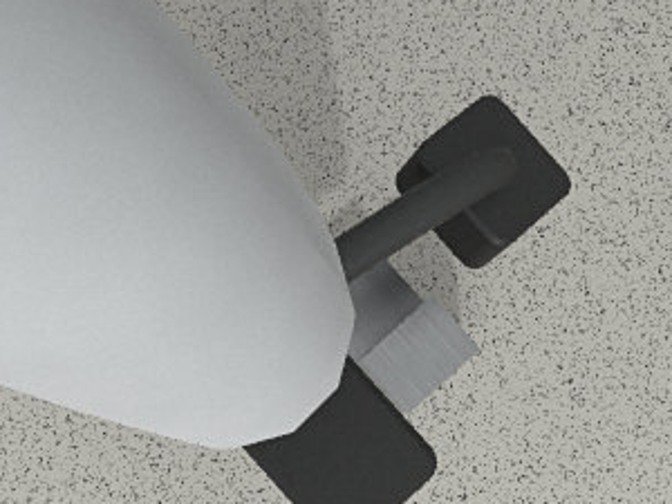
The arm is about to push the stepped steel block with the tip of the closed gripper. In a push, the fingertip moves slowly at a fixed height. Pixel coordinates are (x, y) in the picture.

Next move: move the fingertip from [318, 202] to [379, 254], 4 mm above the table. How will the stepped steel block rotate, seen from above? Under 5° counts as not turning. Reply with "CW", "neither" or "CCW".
CW
